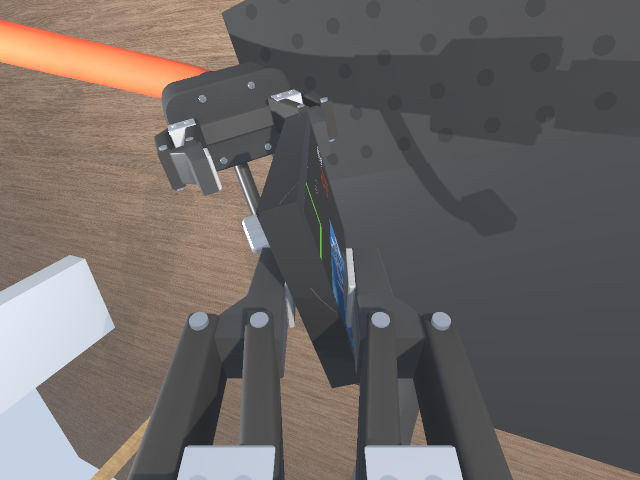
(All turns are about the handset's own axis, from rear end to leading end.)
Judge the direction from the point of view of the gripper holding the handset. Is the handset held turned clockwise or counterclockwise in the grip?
Counterclockwise

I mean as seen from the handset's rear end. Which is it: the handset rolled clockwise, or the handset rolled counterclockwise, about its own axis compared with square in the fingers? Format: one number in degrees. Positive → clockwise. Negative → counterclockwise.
-17.0

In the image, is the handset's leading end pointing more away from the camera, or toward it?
Away
